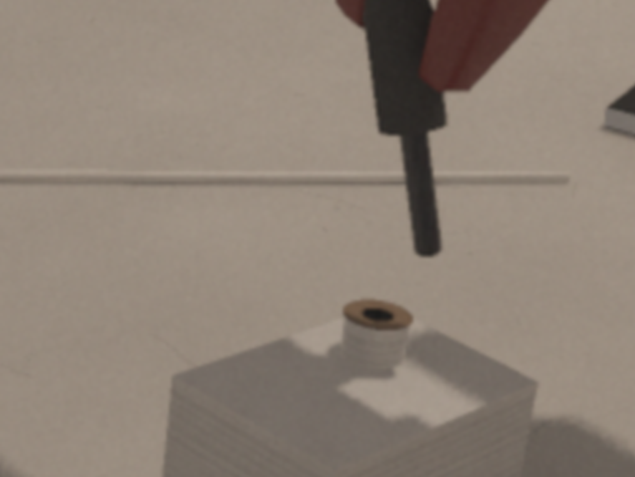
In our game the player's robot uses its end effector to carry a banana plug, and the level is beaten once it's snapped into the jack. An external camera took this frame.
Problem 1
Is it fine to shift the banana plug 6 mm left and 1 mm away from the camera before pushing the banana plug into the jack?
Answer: Not yet. Tilt the banana plug's rear end 15.6° right and 5.4° towards the camera, pivoting on its tip. Then make that move, and slide it straight in.
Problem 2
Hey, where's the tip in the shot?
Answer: (429, 254)
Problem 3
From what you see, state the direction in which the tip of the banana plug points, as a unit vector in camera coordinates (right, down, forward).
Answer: [0.10, 0.95, 0.30]
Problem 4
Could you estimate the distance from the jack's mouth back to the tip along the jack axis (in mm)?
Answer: 11 mm
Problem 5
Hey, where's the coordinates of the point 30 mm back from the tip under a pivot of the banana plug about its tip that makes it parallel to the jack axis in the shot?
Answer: (462, 45)
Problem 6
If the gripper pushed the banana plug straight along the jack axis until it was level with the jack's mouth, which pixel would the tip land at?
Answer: (417, 325)
